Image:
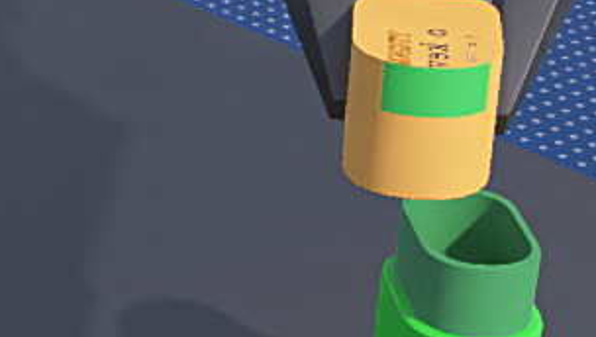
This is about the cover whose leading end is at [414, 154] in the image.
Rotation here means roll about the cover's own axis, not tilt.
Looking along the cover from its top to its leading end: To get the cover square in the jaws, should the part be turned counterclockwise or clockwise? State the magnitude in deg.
0 degrees
